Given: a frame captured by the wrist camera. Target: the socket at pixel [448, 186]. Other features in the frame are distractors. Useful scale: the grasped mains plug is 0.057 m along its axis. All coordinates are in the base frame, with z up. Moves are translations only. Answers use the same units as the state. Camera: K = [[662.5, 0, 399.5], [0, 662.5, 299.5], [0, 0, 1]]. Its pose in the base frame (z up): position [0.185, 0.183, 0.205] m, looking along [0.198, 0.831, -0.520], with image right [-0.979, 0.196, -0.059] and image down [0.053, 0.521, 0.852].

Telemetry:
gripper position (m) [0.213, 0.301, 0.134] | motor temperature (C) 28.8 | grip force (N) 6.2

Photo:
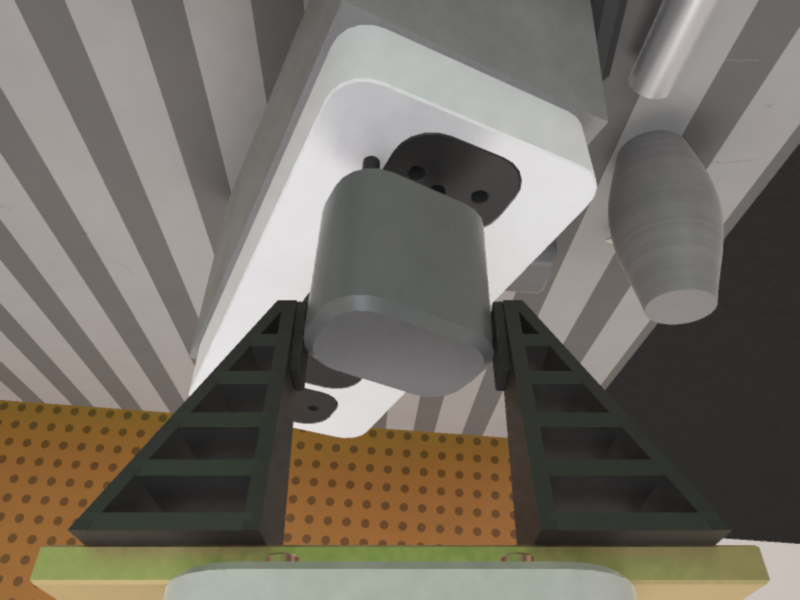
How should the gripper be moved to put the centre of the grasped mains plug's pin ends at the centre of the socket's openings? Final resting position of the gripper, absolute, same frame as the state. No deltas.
[0.203, 0.309, 0.132]
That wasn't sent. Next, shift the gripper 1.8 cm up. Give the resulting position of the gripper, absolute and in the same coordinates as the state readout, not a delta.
[0.213, 0.301, 0.152]
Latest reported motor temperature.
28.8 C
